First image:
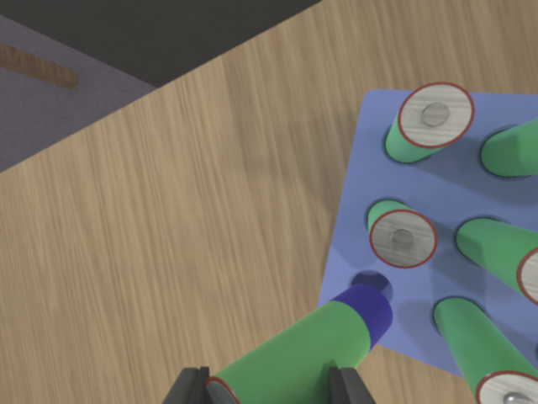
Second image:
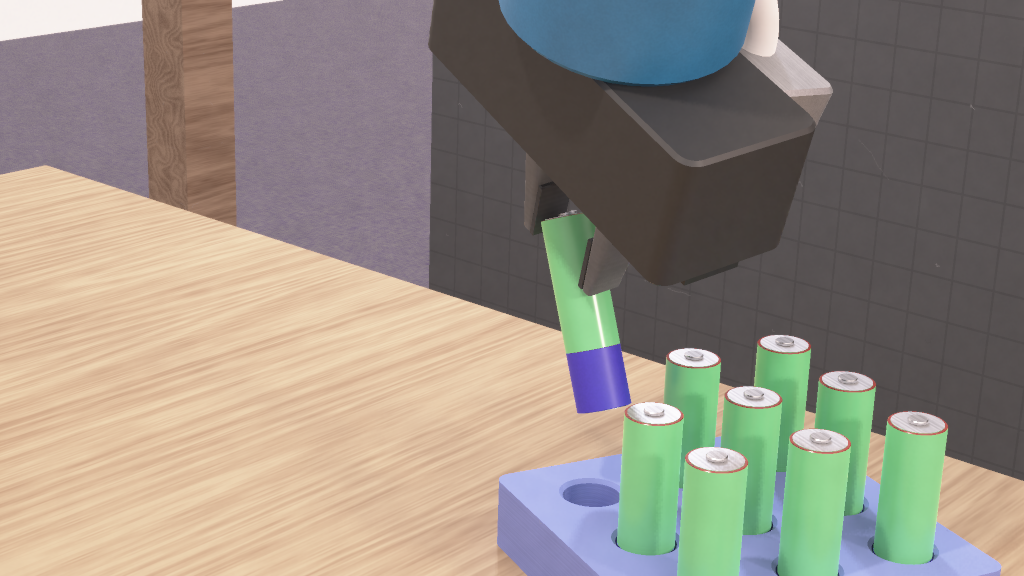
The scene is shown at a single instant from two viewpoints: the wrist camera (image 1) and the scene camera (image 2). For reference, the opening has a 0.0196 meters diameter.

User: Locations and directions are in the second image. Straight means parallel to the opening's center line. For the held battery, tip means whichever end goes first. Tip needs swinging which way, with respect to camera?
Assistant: Away from the camera.
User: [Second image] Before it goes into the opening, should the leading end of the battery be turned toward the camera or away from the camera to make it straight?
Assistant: away
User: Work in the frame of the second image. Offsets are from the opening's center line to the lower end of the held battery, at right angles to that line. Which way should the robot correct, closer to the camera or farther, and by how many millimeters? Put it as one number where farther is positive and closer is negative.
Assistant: -4.8 mm
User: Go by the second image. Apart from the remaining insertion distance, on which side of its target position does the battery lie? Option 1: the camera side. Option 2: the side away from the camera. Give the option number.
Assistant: 2
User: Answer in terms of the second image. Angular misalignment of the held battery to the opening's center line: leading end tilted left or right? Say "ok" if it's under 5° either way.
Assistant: right
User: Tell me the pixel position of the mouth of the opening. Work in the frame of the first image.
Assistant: [371, 291]
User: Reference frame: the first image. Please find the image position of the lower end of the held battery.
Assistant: [367, 307]
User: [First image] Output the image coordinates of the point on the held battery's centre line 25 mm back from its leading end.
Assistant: [334, 336]
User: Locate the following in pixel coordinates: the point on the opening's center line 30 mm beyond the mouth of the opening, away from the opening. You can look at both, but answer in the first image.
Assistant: [372, 324]
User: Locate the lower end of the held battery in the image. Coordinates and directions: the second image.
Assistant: [604, 408]
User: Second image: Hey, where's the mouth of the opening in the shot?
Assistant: [592, 492]
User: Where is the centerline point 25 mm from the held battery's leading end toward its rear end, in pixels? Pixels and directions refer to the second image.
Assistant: [590, 334]
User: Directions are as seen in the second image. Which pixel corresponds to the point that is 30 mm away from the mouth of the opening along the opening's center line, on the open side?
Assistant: [596, 409]
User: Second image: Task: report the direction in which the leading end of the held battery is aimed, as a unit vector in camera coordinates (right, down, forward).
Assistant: [0.19, 0.98, 0.00]
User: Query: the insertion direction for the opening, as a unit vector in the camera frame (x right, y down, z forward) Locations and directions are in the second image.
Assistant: [-0.03, 0.95, 0.33]
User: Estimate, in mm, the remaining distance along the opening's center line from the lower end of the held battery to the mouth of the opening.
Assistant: 28.4 mm
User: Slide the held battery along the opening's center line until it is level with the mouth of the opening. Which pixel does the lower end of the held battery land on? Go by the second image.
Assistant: [600, 486]
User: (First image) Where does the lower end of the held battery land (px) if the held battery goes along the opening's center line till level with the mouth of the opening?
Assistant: [367, 280]
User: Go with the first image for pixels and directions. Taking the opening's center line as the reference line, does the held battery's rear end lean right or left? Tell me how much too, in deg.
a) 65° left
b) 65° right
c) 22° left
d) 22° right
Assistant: c
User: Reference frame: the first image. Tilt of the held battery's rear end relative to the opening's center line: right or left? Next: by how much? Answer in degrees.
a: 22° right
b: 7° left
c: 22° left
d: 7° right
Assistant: c
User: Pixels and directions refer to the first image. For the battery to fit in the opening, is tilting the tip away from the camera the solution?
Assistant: No
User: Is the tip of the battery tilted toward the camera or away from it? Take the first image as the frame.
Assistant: away
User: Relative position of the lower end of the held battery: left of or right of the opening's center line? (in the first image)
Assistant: left
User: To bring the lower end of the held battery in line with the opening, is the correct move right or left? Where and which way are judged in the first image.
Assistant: right
